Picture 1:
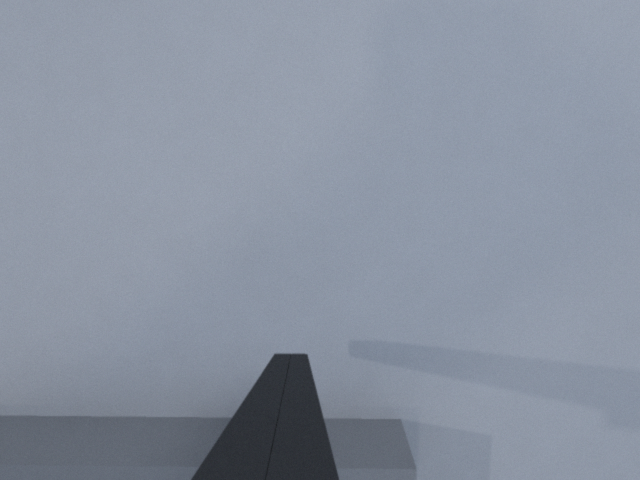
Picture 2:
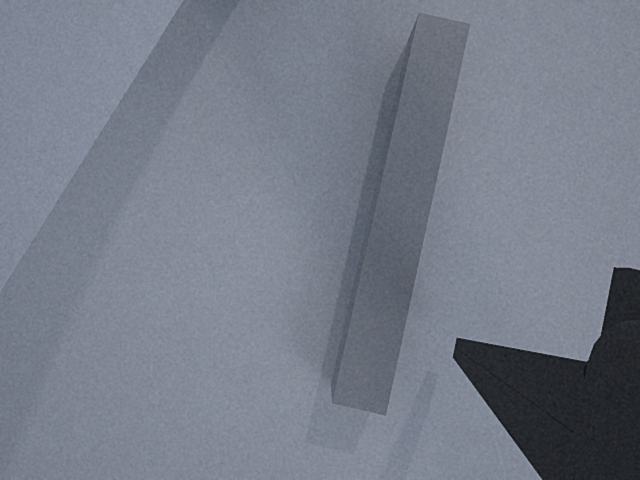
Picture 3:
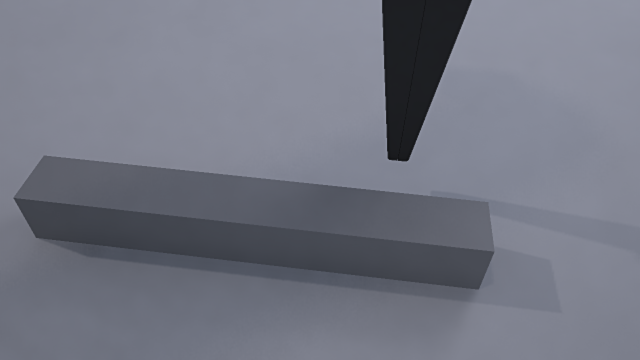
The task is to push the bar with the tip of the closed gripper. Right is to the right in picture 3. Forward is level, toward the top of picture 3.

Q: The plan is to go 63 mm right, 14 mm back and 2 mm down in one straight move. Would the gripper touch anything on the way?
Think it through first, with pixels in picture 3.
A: Path of the gripper's tip: (397, 157) to (533, 182)
Height above the table: 19 mm to 17 mm
Nothing is in the way.
Answer: No.
